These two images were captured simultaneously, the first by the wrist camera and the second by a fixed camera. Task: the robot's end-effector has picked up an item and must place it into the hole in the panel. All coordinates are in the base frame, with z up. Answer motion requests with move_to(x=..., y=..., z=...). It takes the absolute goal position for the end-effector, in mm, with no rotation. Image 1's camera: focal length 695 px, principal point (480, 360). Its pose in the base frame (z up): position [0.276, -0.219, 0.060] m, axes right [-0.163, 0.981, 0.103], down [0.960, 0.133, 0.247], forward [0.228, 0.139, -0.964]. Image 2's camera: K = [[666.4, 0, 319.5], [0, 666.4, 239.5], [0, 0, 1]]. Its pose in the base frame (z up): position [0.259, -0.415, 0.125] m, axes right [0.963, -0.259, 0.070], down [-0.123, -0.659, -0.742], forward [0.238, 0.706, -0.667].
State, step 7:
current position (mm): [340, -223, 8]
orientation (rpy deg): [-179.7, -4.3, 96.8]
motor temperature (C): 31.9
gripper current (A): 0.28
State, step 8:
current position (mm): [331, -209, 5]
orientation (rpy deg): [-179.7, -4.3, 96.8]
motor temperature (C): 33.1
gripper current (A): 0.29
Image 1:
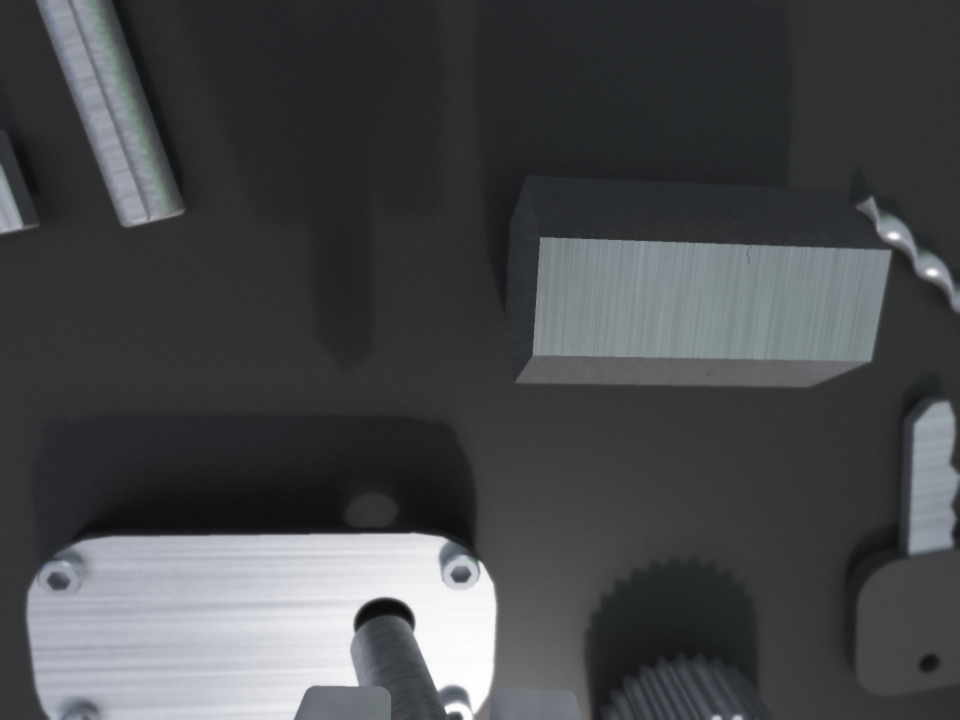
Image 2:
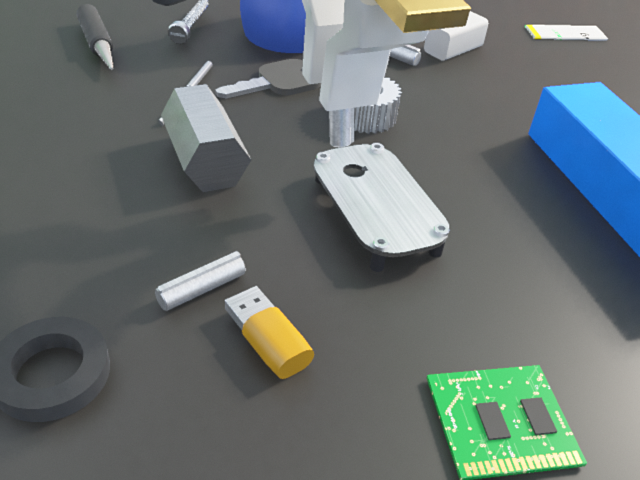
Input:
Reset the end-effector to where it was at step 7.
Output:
move_to(x=340, y=-223, z=8)
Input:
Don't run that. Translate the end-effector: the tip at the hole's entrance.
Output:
move_to(x=338, y=-208, z=-9)
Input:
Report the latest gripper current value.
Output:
0.29 A
